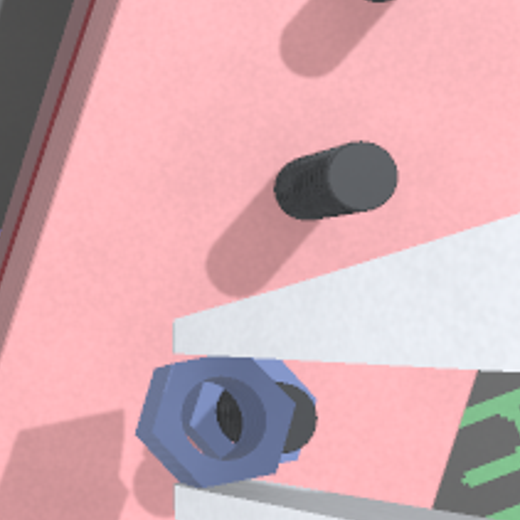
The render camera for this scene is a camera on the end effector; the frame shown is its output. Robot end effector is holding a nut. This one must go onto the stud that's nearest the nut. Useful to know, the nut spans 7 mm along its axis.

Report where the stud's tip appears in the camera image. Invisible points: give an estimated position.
(282, 418)

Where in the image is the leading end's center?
(202, 420)

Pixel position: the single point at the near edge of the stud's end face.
(247, 409)

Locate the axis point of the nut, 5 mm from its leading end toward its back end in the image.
(217, 418)

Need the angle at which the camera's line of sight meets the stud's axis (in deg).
21

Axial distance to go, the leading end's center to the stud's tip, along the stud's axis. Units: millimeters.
3.2 mm

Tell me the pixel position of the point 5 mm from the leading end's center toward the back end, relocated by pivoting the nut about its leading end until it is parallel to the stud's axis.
(217, 425)

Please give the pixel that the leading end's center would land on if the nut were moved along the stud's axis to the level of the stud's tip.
(192, 418)

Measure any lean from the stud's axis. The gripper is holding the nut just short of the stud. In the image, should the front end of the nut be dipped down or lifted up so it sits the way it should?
up

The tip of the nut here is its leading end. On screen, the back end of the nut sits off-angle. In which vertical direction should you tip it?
Down

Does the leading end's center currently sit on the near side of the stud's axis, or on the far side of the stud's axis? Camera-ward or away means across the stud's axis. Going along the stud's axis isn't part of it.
near side
